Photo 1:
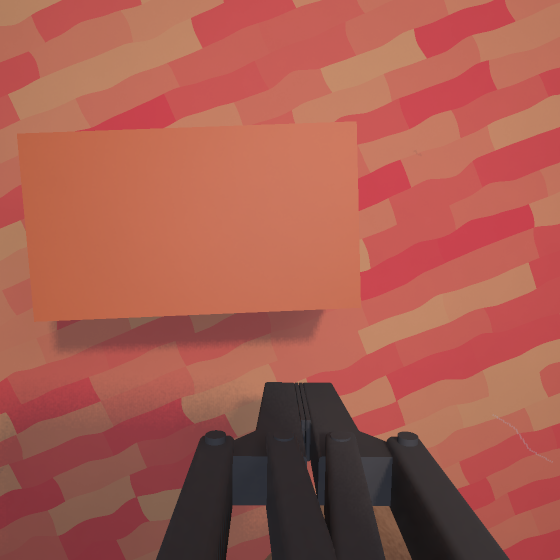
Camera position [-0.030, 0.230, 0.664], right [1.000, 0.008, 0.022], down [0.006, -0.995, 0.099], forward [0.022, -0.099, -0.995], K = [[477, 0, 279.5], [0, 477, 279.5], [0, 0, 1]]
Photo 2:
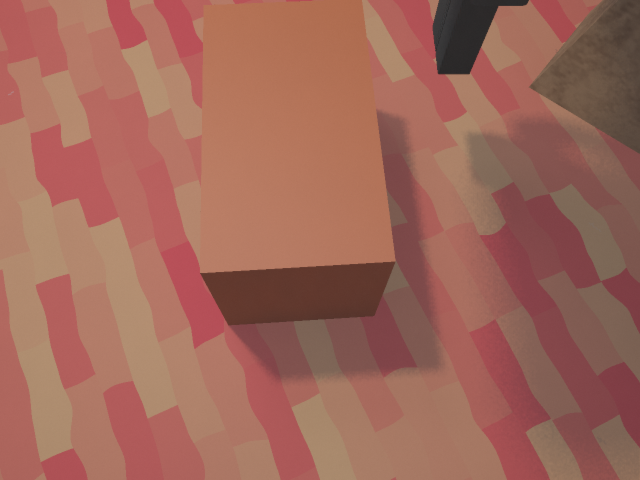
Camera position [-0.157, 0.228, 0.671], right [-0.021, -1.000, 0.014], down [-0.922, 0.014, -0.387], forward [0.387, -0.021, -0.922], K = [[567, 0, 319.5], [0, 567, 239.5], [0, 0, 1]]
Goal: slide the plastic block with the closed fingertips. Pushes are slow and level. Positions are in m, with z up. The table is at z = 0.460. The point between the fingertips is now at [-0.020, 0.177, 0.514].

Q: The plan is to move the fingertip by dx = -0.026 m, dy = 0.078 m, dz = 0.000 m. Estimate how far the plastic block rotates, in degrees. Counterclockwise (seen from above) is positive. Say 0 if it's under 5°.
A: 23

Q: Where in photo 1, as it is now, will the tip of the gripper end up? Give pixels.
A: [215, 152]

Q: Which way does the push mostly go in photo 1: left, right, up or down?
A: up

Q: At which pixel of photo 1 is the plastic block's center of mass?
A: [206, 224]
